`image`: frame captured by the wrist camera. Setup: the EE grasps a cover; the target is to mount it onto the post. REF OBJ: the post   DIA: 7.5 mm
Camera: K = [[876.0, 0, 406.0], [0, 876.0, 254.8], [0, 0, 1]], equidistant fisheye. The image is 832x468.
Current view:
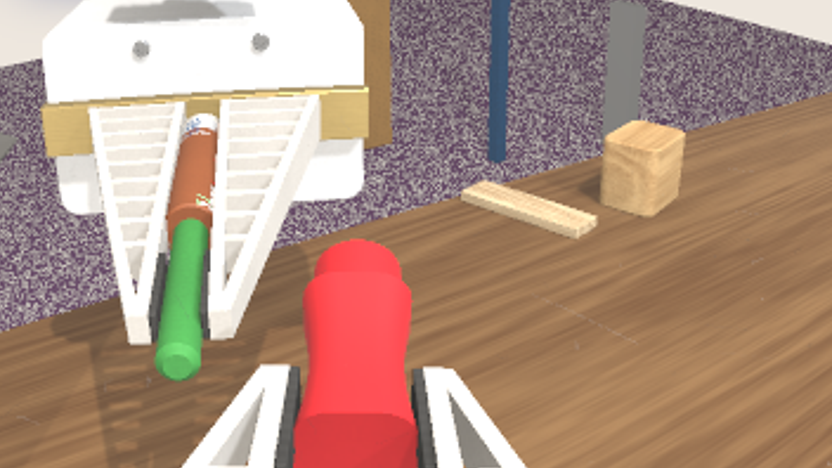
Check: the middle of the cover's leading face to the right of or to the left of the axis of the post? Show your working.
Leading end at (357, 273), post at (177, 367)
Gap along the axis ≈ 1.5 mm
Pushed straight on, it lands at (356, 268)
Its miss has a component of 185.4 px to the right
Scale that way ≈ 6.42 px/mm
Offset = 185.4 / 6.42 = 28.9 mm
Answer: right

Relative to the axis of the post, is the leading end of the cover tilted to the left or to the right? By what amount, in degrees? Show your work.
Leading end at (357, 273)
30 mm back along its center line: (355, 423)
If it were straight, that would be at (388, 387)
The difference has a component of 31.1 px to the left
At about 8.05 px/mm, that's 31.1 / 8.05 = 3.9 mm
Its rear end leans asin(3.9 / 30) = 7° that way, so its leading end points to the right
Answer: 7° right

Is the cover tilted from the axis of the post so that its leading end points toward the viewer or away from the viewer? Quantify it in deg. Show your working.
Leading end at (357, 273)
30 mm back along its center line: (355, 423)
If it were straight, that would be at (388, 387)
The difference has a component of 37.6 px away from the viewer
At about 6.49 px/mm, that's 37.6 / 6.49 = 5.8 mm
Its rear end leans asin(5.8 / 30) = 11° that way, so its leading end points toward the viewer
Answer: 11° toward

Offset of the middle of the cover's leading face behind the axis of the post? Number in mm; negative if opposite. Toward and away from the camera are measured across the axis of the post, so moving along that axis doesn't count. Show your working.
Leading end at (357, 273), post at (177, 367)
Gap along the axis ≈ 1.5 mm
Pushed straight on, it lands at (356, 268)
Its miss has a component of 88.5 px toward the viewer
Scale that way ≈ 5.54 px/mm
Offset = 88.5 / 5.54 = 16.0 mm
Answer: -16.0

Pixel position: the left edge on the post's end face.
(162, 367)

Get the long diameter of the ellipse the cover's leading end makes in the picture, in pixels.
86

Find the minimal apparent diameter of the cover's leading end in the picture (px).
67
